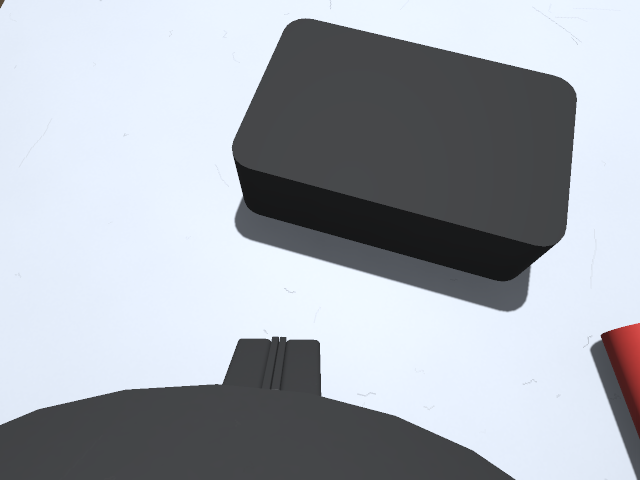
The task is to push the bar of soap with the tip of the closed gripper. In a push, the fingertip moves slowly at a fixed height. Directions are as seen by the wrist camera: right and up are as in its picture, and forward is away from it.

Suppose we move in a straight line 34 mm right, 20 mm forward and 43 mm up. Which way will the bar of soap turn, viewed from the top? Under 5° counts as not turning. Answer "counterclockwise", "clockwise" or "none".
counterclockwise

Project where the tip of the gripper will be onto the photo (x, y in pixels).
[418, 195]

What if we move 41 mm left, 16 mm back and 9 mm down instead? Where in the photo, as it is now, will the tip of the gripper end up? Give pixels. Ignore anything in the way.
[40, 464]
